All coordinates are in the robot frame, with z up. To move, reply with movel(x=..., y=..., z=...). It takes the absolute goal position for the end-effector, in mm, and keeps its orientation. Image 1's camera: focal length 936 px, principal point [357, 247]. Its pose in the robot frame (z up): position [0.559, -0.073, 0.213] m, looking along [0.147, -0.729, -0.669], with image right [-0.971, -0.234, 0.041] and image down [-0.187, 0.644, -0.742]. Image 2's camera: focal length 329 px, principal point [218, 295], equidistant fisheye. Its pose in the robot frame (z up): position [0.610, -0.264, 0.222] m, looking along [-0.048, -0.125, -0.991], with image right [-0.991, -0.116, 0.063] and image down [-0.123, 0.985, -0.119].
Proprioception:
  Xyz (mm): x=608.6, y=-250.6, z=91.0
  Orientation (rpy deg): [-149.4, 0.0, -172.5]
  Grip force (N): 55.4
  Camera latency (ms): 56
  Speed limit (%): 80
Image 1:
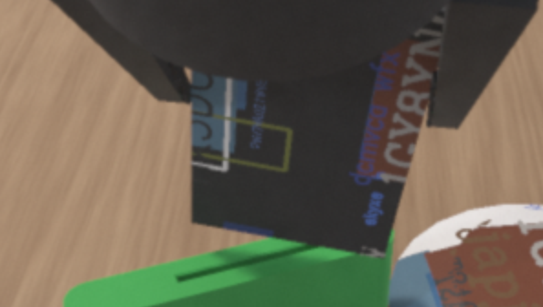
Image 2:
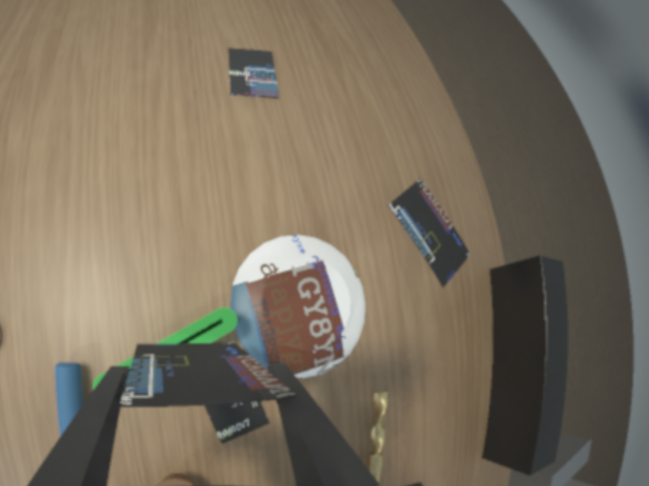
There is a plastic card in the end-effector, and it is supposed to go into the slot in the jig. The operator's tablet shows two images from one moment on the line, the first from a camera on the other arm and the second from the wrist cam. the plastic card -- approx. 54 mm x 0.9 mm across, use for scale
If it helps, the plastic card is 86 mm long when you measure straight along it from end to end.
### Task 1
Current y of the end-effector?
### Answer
-250.6 mm

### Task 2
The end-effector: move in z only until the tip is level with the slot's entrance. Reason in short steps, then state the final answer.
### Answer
Now at x=608.6, y=-250.6, z=91.0
Move by x=0.0, y=0.0, z=-5.3
x: 608.6 + 0.0 = 608.6
y: -250.6 + 0.0 = -250.6
z: 91.0 - 5.3 = 85.7
Final answer: movel(x=608.6, y=-250.6, z=85.7)

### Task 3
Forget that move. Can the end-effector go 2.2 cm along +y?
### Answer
movel(x=608.6, y=-228.6, z=91.0)
